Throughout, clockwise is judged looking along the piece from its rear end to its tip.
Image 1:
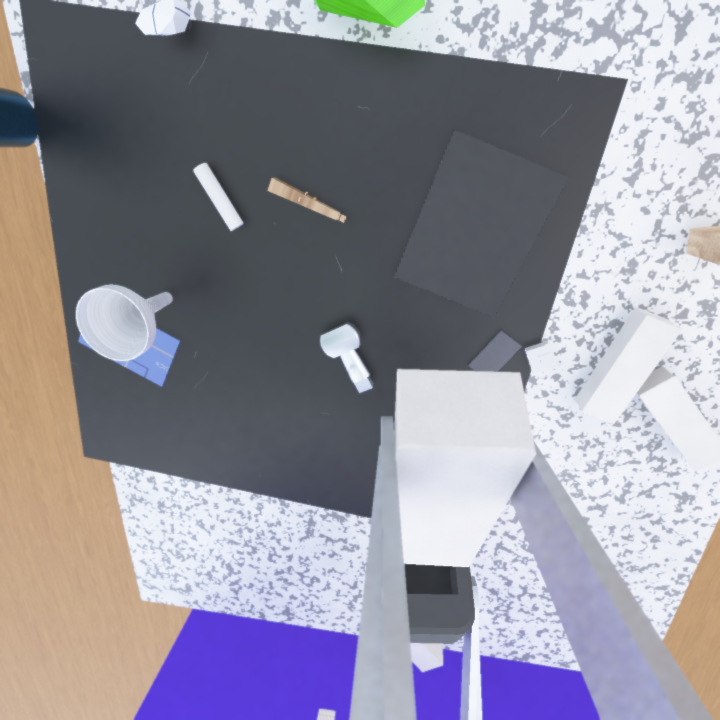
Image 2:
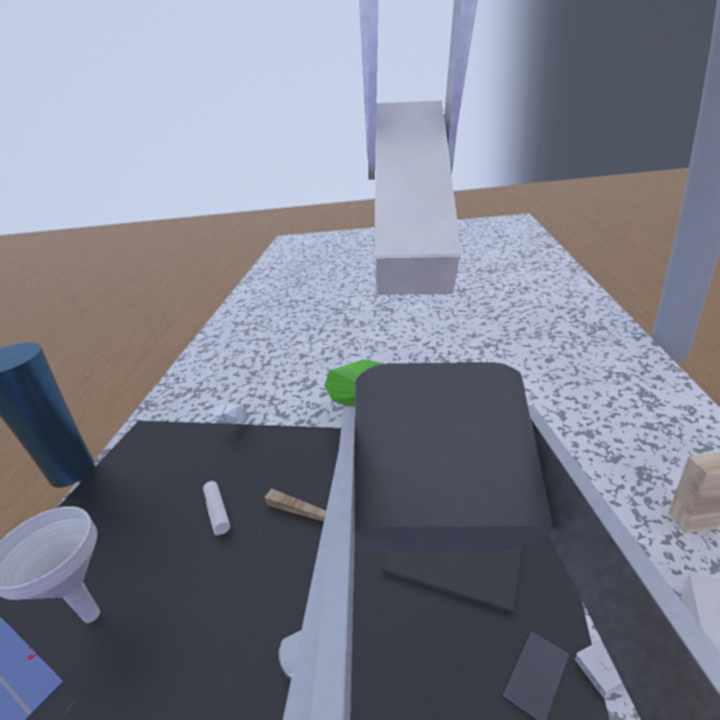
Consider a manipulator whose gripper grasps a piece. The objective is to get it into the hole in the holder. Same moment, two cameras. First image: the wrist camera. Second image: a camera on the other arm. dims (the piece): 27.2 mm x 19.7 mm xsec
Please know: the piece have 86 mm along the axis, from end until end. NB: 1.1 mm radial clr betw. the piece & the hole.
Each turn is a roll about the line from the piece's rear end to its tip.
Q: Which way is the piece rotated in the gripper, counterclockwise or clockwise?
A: clockwise

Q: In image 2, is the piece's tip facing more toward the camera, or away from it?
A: toward
